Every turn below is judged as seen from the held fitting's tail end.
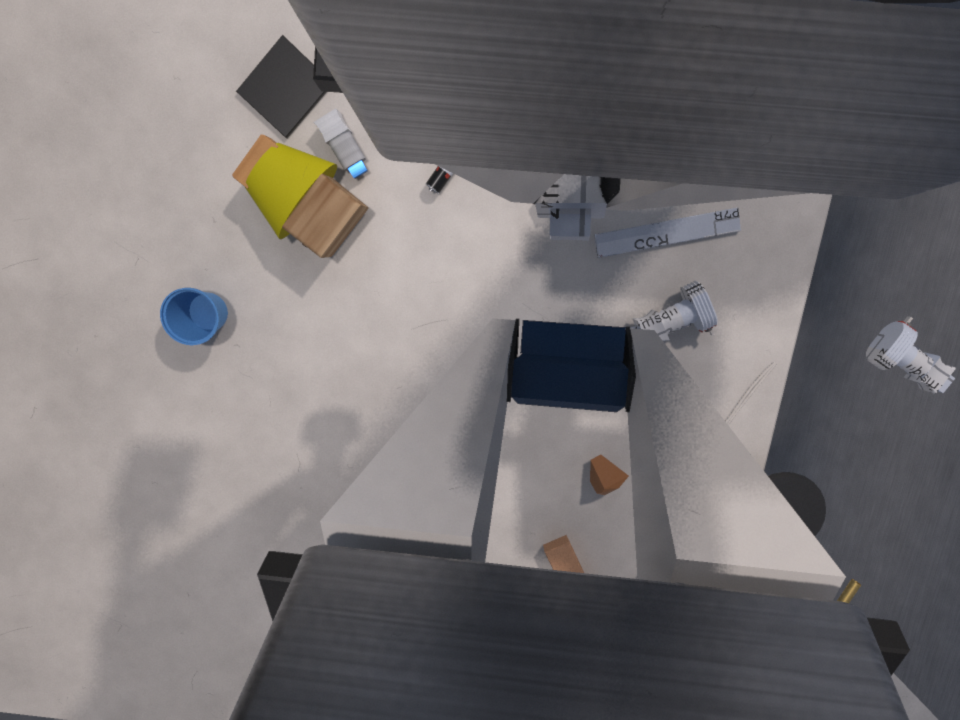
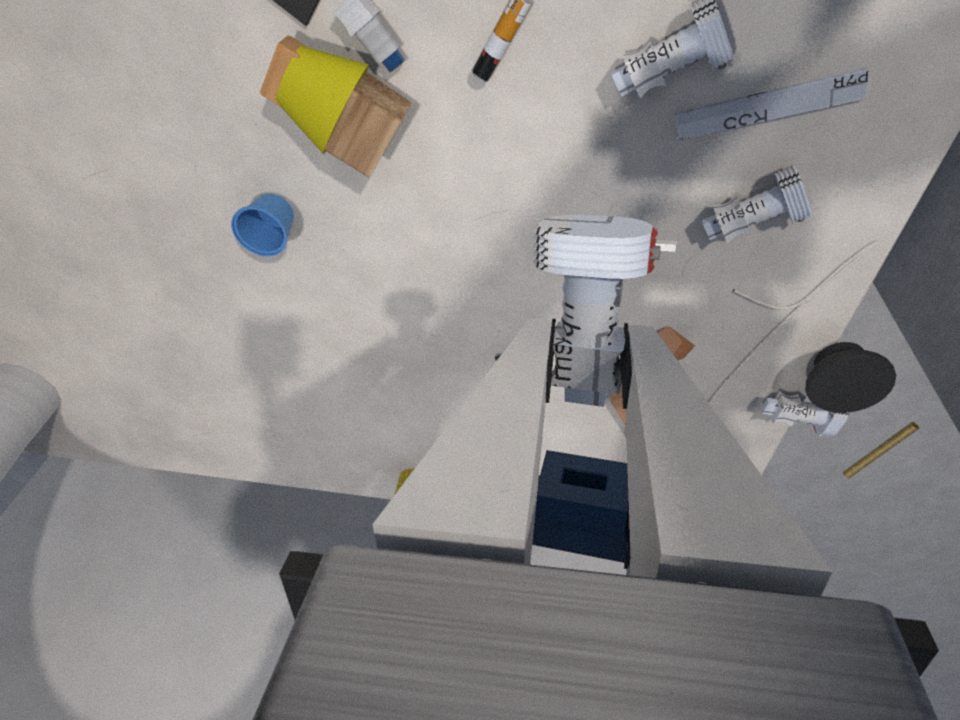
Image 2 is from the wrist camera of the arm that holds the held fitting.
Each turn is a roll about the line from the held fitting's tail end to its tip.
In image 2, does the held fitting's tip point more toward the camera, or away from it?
Away

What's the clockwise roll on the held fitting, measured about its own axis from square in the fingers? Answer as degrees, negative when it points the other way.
9
